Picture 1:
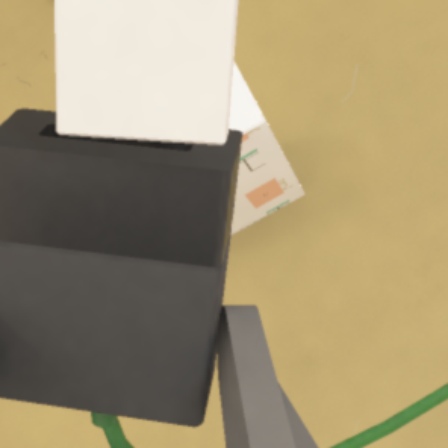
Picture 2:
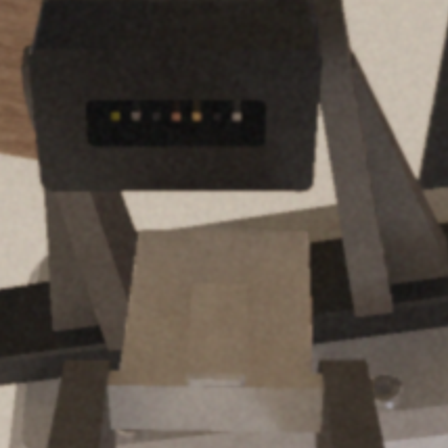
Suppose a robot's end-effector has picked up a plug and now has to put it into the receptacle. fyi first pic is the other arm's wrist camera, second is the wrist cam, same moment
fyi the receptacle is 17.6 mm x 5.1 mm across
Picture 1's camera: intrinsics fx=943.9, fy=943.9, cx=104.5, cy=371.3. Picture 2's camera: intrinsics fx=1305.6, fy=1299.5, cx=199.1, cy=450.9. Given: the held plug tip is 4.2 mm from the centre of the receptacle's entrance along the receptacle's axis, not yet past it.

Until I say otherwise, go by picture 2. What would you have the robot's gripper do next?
Tilt the plug's tail end 2 degrees right, pivoting on its tip. Shift the plug 4.8 mm left and 11.6 mm to the near side. Then push it straight in.
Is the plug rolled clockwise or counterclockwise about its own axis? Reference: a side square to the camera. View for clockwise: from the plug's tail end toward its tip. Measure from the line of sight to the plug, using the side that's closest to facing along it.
Counterclockwise
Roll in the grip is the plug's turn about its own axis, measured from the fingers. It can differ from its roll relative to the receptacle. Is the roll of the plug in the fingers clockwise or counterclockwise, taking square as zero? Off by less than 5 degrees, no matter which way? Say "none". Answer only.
none
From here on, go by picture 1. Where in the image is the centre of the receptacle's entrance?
(117, 136)
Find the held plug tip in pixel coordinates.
(142, 134)
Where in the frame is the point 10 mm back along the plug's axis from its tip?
(145, 30)
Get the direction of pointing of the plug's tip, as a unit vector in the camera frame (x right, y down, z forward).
[-0.01, 0.86, 0.51]
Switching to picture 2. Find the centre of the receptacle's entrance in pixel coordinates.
(176, 123)
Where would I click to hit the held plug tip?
(223, 247)
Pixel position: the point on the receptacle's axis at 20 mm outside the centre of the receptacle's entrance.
(171, 234)
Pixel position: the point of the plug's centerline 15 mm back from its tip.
(218, 336)
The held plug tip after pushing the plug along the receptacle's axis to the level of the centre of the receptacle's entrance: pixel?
(223, 225)
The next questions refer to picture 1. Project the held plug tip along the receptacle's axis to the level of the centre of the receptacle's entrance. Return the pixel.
(140, 174)
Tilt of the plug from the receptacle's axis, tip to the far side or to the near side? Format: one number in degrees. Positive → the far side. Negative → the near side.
0
